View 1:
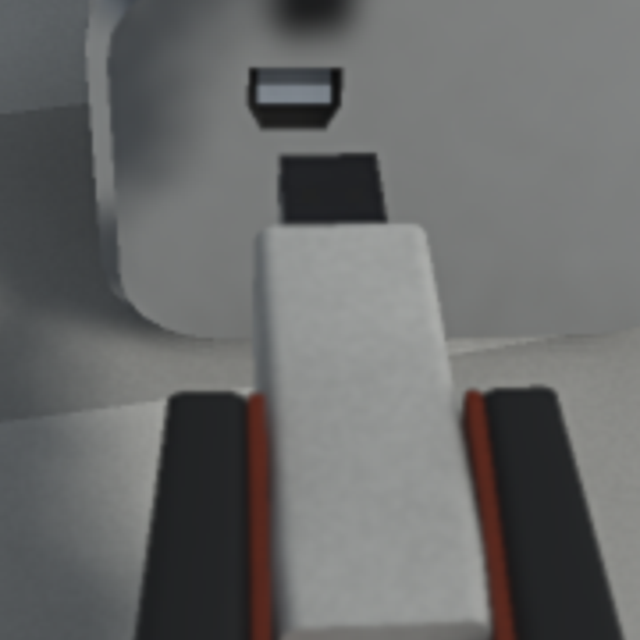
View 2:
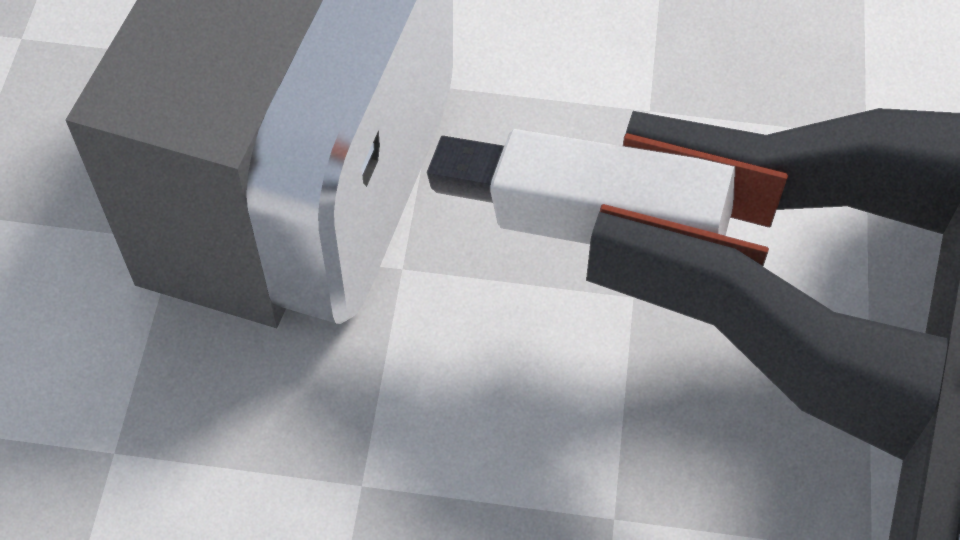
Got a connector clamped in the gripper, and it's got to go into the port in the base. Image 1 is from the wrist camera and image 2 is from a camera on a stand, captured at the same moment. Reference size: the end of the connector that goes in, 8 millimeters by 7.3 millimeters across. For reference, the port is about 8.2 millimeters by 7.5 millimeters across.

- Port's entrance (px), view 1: (294, 100)
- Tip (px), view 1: (325, 187)
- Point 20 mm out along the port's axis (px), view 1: (303, 274)
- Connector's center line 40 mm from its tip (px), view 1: (368, 568)
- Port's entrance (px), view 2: (371, 161)
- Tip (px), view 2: (436, 166)
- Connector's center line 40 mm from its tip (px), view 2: (670, 206)
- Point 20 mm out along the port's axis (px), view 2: (483, 192)
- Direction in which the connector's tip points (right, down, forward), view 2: [-0.95, -0.18, 0.27]
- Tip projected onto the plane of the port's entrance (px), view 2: (375, 149)
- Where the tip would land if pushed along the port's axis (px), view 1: (319, 96)

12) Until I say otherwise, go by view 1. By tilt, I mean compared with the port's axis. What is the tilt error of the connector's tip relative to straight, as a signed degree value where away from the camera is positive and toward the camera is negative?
+9°

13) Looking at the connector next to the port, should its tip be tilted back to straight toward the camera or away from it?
Its tip should be tilted back toward the camera.

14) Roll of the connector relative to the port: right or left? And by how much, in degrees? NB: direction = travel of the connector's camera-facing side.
0°

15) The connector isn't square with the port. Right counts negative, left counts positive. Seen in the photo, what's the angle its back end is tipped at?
-2°

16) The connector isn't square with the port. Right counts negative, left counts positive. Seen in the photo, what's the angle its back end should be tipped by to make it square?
2°
